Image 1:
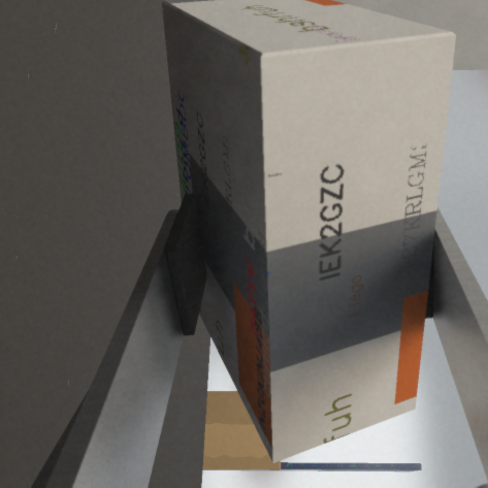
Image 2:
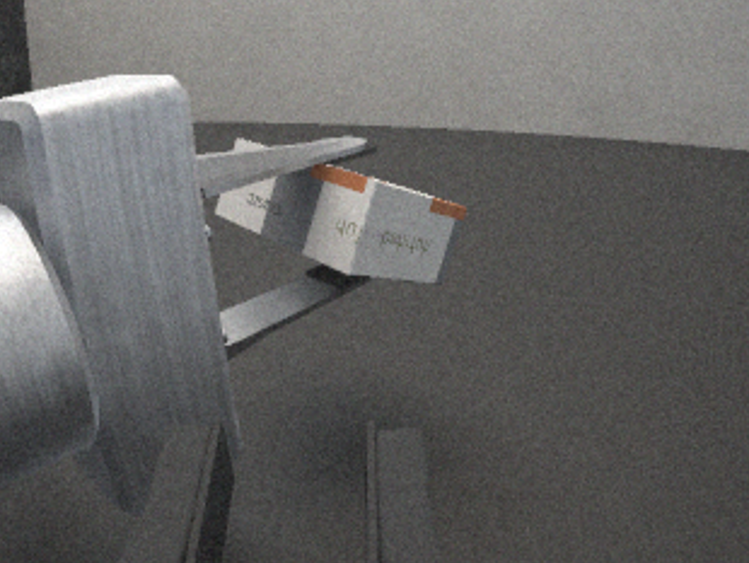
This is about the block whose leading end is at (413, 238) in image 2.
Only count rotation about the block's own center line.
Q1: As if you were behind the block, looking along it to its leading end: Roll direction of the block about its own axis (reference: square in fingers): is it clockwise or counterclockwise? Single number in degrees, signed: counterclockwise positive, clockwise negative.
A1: 24

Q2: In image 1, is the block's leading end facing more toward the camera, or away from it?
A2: away

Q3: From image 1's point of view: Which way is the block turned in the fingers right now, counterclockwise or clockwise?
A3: counterclockwise

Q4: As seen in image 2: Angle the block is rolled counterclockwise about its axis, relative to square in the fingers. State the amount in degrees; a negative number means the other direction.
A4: -24

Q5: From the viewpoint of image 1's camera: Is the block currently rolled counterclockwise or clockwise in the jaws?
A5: counterclockwise
